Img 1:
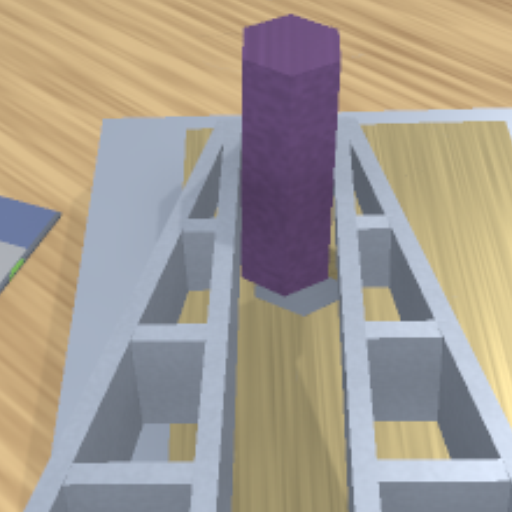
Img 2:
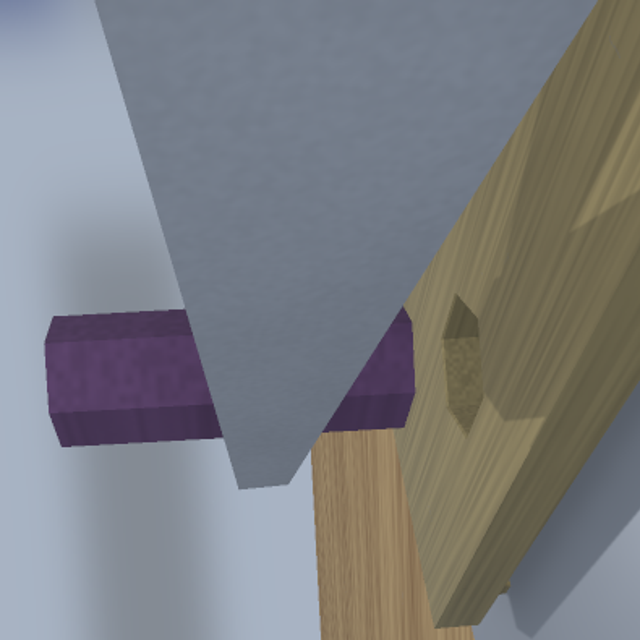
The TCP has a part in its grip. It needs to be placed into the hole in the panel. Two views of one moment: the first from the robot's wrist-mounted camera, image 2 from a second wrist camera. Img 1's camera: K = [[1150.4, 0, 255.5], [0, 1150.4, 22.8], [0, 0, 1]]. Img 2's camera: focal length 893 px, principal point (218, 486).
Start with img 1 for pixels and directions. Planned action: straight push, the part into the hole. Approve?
No. Twist the part 2 degrees counterclockwise, as seen from its rear end. Shift the part 2.5 mm right and 5.4 mm farther from the camera. Then push it straight in.

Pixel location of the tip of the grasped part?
(284, 260)

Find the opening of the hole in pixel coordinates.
(301, 274)

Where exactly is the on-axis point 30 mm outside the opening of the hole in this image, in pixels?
(301, 115)

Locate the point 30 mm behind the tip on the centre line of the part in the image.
(289, 90)

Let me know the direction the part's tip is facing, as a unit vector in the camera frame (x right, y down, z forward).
[-0.01, 0.84, 0.54]

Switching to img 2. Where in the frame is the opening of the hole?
(460, 366)

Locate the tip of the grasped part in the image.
(401, 362)

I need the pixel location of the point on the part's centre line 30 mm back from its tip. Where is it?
(123, 378)

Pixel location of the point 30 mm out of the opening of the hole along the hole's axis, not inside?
(200, 387)

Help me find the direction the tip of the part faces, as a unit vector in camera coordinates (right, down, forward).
[1.00, -0.06, 0.00]

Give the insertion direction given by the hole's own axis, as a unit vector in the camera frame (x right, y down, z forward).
[1.00, -0.08, 0.02]

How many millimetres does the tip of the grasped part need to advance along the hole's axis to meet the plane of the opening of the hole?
8.2 mm

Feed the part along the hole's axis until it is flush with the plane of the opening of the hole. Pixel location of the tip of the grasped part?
(476, 356)

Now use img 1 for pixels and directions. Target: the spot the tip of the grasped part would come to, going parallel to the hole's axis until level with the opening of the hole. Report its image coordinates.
(284, 300)

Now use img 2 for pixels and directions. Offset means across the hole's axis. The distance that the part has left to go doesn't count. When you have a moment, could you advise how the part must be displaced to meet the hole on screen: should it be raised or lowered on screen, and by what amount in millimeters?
Lowered, 0.9 mm

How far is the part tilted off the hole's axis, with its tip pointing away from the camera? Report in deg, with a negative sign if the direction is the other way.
-1
